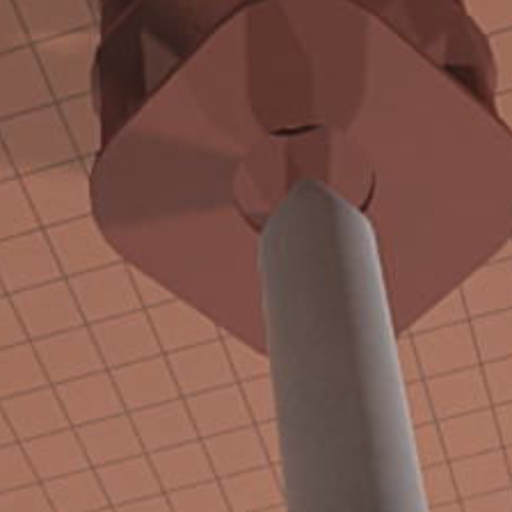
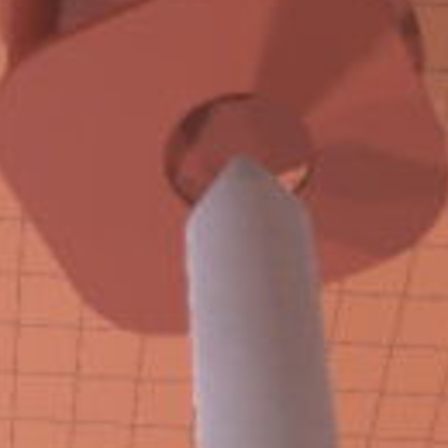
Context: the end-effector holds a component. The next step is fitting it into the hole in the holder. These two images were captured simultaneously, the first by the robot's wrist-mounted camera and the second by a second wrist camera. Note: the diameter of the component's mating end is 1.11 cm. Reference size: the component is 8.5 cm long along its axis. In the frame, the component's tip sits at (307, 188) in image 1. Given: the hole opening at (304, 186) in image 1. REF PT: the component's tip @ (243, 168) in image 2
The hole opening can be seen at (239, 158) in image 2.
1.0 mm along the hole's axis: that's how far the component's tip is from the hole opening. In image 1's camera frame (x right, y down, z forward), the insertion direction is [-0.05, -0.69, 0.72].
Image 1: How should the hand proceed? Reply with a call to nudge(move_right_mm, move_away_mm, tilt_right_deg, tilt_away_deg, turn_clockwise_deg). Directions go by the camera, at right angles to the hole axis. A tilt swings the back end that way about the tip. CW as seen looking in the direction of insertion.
nudge(-0.2, 0.4, 0, 0, 0)
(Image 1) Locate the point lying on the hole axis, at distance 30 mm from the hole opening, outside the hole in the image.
(333, 379)
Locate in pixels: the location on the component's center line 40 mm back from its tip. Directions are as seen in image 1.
(348, 460)
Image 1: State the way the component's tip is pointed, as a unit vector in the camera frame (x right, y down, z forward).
[-0.05, -0.69, 0.72]
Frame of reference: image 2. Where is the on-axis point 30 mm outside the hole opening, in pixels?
(258, 369)
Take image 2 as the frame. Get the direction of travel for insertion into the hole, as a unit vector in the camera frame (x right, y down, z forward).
[-0.01, -0.72, 0.70]
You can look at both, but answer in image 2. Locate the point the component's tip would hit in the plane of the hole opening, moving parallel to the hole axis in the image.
(242, 161)
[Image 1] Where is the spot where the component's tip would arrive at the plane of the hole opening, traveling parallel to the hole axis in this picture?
(306, 182)
